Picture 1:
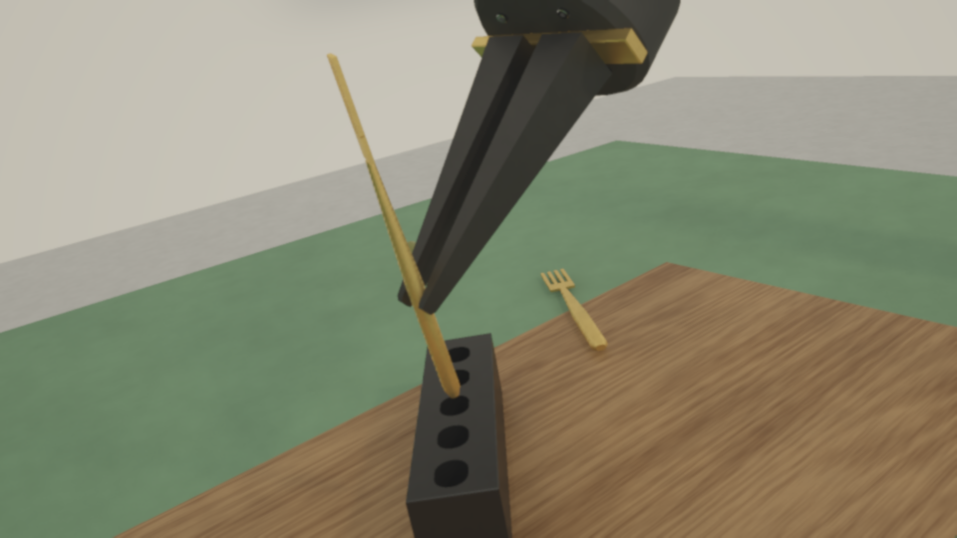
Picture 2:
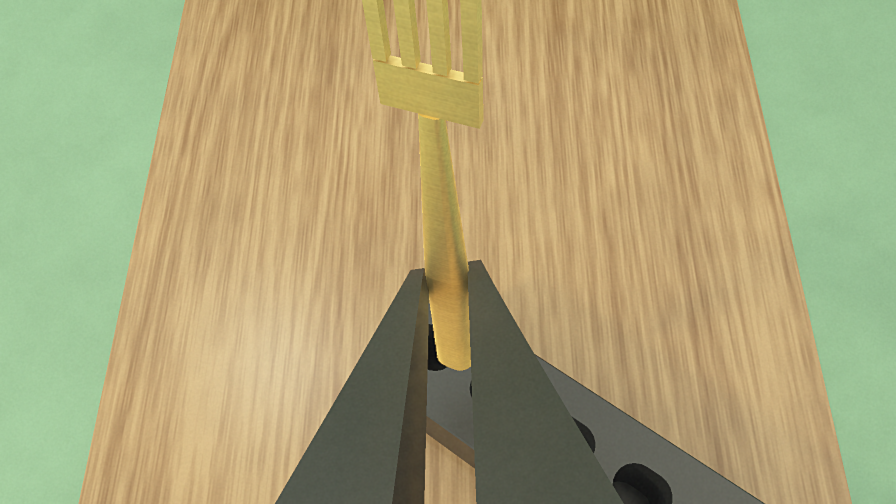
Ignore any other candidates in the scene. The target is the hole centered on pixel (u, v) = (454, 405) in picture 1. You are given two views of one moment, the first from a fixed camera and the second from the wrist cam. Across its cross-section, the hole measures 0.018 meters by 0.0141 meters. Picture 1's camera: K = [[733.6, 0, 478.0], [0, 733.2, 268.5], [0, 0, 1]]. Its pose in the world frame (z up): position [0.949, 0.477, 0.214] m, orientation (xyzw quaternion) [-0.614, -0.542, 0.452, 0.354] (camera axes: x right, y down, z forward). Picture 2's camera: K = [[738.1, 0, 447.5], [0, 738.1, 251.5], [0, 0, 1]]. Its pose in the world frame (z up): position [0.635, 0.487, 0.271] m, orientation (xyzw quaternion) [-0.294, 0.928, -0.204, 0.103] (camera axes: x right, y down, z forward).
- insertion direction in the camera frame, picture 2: [0.07, 0.44, 0.90]
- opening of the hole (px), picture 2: (566, 439)
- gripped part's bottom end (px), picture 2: (456, 363)
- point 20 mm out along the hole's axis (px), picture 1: (446, 368)
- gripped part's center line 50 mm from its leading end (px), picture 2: (447, 272)

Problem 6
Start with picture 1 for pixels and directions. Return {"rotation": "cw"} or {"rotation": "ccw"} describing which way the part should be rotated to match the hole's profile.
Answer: {"rotation": "cw"}

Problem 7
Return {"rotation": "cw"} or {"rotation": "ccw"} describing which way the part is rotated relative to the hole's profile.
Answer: {"rotation": "ccw"}

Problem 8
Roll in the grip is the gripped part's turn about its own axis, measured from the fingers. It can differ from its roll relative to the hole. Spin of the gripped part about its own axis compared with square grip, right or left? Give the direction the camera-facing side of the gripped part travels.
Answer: left
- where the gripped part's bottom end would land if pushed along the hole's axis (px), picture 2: (461, 388)
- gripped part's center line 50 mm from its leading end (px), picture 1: (415, 288)

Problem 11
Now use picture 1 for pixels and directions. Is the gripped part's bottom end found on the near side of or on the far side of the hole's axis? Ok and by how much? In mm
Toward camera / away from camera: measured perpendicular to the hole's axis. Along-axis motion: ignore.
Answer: near side, 37 mm

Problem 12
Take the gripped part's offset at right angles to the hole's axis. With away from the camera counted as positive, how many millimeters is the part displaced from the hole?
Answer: -37 mm
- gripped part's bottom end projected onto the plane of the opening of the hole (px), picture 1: (465, 447)
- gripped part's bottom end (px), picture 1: (453, 393)

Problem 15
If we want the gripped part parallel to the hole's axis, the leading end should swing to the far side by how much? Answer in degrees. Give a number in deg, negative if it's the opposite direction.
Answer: -2.4

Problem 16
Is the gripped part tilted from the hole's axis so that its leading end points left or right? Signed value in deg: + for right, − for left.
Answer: 6.8

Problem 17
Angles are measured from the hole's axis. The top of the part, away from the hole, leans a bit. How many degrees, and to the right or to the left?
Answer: 6.8° to the left

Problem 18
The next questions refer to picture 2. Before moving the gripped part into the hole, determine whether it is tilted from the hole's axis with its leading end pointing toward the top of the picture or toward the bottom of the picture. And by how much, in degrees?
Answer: down, 7.2 degrees

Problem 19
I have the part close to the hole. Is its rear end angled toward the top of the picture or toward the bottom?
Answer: Top
